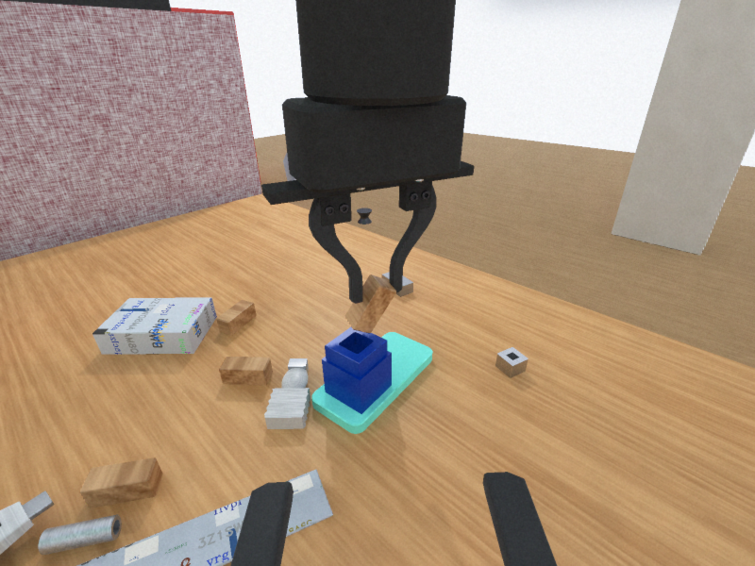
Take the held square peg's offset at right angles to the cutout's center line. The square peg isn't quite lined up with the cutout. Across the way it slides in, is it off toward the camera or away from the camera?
away
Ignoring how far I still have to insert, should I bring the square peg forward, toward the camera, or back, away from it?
I should bring it forward.
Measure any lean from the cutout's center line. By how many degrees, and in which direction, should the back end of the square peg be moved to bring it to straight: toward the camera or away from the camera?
8°, toward the camera
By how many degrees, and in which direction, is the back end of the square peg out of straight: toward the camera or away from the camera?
8°, away from the camera
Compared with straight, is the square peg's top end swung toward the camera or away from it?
The top end is swung away from the camera.
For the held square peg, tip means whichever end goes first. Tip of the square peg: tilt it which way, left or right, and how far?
31° to the right
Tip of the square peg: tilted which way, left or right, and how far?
31° to the left
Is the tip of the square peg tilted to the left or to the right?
The tip is tilted to the left.
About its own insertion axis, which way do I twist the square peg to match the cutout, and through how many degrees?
Counterclockwise, through 26 degrees.
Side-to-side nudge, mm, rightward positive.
-1 mm
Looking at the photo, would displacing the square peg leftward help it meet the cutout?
Yes
